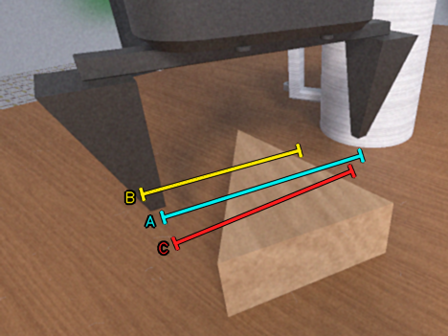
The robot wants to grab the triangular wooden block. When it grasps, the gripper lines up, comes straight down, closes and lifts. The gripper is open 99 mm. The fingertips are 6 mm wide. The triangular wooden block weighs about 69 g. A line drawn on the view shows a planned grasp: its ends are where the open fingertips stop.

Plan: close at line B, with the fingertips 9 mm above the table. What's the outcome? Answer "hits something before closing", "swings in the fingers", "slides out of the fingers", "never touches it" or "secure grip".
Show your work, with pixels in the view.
Open fingertips: (142, 194) and (299, 150)
Way in: clear.
The fingers overlap it by 20 mm from their tips.
Width at the pads: 11 mm
Once gripped, the pads press on it about 20° from head-on.
Weight: about 69 g
Center of mass: (282, 210), 58 mm horizontally from the middle of where it's gripped
The pads can hold that.
Answer: secure grip
